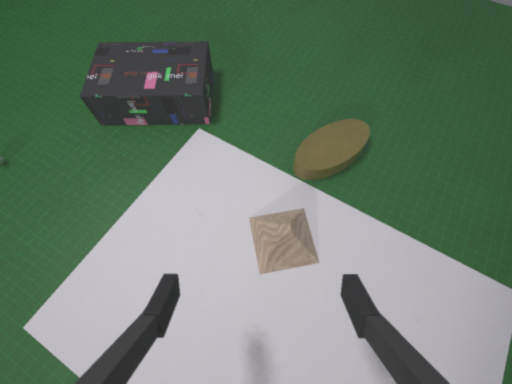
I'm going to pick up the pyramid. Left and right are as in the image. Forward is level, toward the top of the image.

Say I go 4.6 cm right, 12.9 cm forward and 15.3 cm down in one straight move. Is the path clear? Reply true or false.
false
